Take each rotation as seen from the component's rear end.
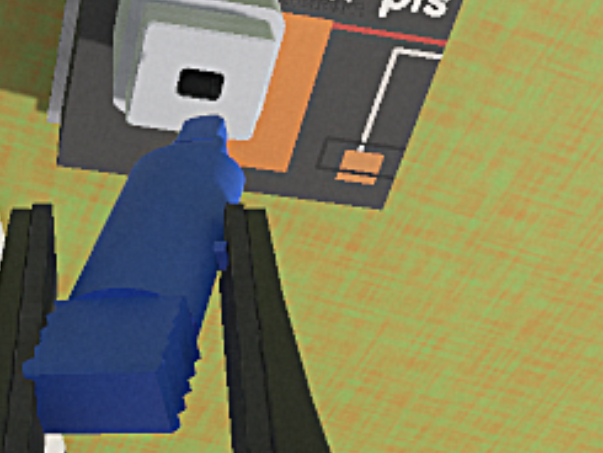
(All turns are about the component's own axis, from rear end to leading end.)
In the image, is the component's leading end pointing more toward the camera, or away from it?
away
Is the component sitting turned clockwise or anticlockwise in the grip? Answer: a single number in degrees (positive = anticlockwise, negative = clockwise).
14
